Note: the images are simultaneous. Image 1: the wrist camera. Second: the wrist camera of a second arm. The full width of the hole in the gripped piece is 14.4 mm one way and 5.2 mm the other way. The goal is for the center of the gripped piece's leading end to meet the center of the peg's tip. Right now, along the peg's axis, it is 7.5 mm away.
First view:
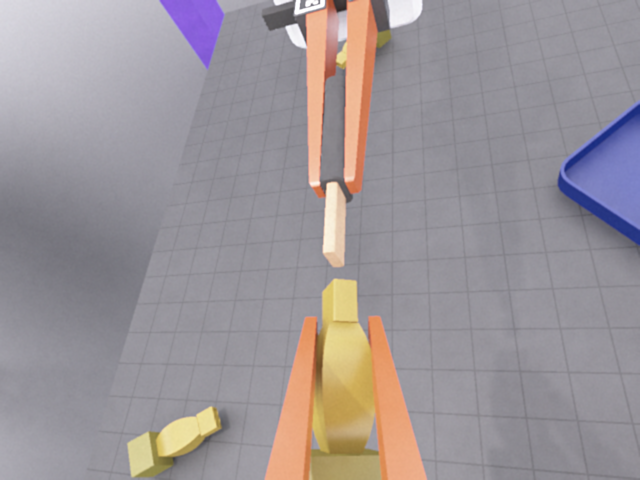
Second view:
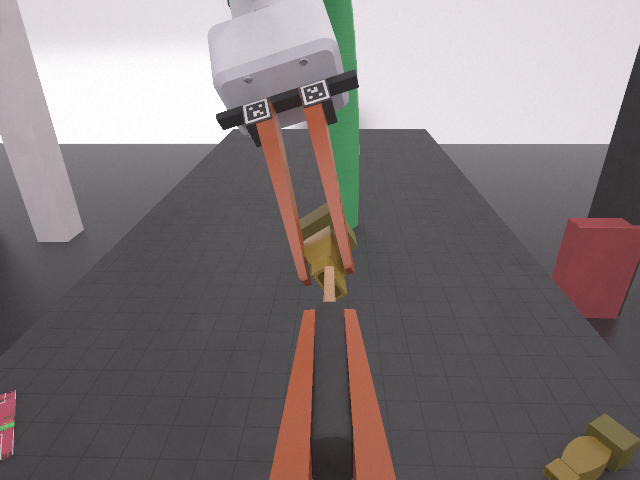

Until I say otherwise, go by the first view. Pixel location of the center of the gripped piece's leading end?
(338, 286)
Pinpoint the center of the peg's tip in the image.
(333, 259)
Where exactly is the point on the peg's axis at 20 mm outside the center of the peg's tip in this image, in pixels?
(331, 313)
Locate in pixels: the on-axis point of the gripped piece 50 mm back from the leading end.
(340, 435)
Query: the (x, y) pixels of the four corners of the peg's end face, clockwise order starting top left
(322, 252), (334, 251), (344, 266), (333, 267)
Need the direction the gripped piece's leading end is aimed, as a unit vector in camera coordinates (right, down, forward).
[0.00, -0.92, 0.40]
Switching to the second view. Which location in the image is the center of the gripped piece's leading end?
(329, 285)
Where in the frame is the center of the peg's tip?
(329, 279)
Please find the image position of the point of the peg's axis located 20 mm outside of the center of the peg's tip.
(328, 257)
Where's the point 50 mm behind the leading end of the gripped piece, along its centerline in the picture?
(326, 243)
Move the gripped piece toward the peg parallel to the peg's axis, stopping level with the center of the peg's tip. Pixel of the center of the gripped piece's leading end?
(329, 294)
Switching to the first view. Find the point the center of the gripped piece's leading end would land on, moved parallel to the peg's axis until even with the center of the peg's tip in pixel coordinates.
(339, 267)
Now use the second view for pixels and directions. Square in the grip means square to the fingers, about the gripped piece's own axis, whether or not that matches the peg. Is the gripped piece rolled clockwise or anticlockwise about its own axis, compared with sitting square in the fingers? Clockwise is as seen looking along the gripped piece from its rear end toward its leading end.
Clockwise
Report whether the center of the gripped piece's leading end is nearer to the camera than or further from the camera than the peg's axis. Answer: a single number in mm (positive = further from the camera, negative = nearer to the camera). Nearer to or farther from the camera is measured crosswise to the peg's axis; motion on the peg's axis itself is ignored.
7.6
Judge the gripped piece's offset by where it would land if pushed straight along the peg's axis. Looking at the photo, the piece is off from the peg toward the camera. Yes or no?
No
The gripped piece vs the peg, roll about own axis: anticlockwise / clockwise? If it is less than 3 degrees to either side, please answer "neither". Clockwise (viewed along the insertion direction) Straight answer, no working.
Clockwise
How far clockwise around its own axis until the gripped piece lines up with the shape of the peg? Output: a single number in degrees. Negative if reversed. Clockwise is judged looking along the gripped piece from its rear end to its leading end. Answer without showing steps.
-31.7
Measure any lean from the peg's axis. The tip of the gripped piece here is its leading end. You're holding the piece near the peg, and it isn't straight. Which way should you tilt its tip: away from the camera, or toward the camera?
away
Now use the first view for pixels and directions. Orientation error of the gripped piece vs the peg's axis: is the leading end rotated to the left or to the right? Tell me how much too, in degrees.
Left, 2.6 degrees
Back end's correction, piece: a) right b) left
b
